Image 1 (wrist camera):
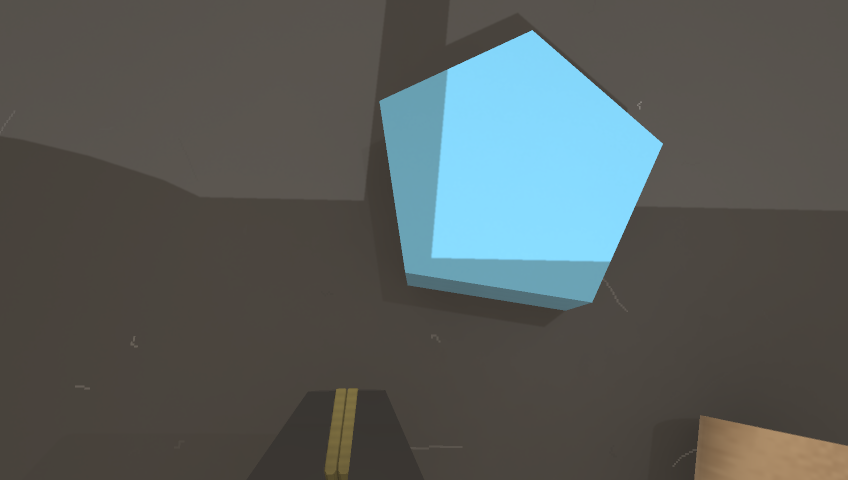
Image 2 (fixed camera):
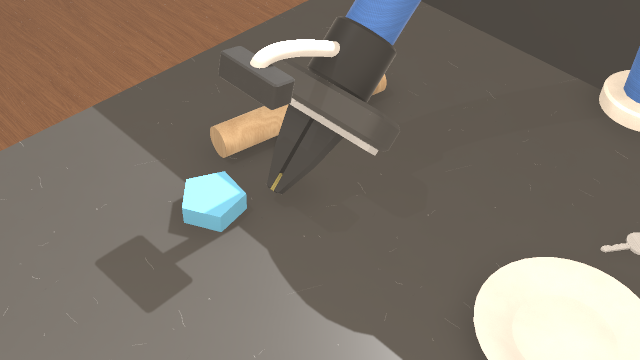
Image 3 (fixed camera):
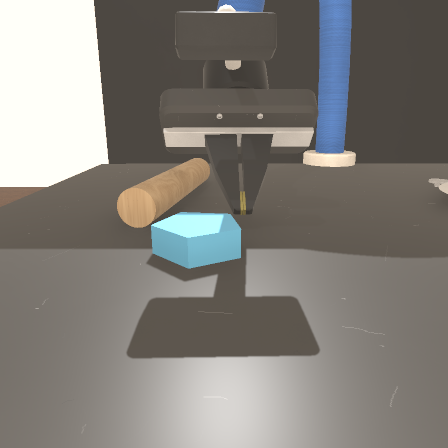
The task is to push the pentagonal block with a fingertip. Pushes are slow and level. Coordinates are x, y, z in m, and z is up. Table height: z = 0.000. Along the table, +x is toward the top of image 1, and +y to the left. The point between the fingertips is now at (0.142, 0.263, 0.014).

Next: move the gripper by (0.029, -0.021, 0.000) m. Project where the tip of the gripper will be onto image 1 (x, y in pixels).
(454, 250)

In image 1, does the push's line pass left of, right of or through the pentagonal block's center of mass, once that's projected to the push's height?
Through it

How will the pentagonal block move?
It slides along with almost no turn.

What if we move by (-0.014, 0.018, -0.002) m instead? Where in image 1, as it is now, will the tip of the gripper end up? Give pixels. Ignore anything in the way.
(256, 475)

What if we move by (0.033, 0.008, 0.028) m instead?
(279, 195)
